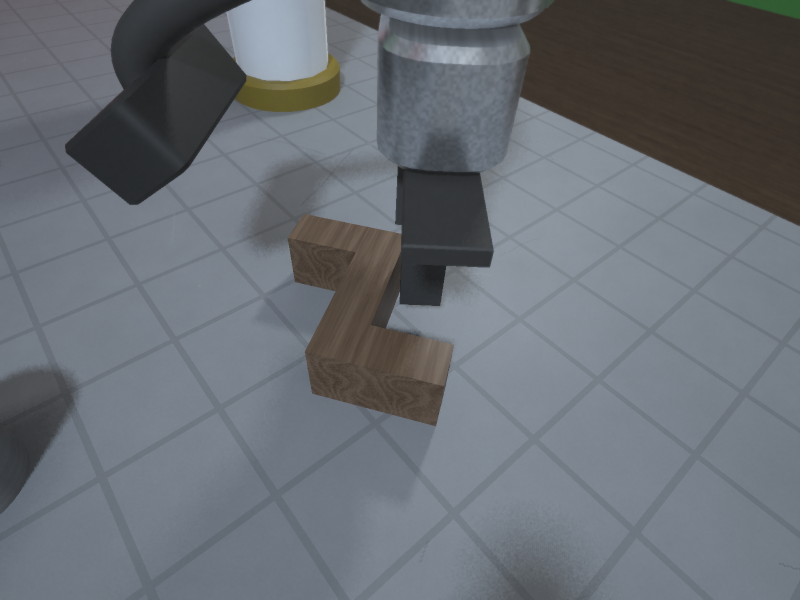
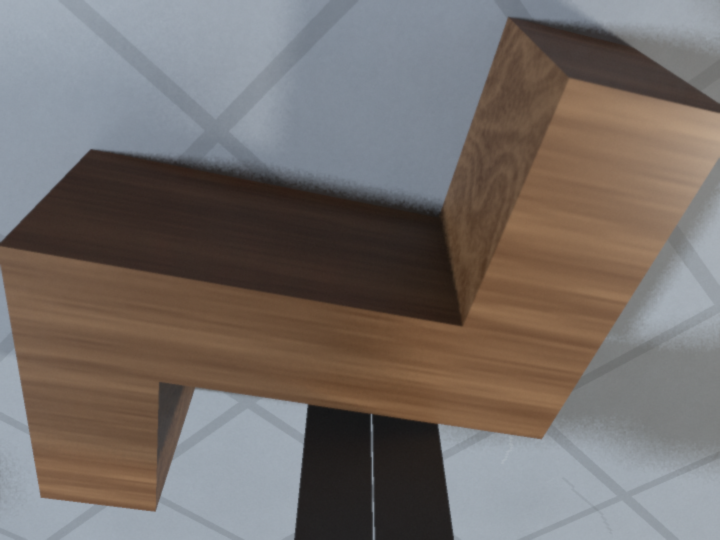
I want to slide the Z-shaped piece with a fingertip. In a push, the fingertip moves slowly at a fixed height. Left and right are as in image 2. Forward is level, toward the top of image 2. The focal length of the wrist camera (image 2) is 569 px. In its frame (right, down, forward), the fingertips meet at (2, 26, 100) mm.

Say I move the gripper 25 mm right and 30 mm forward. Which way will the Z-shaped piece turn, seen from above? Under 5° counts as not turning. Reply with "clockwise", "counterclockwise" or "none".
counterclockwise

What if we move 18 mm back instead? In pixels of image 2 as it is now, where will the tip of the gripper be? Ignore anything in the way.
(370, 480)
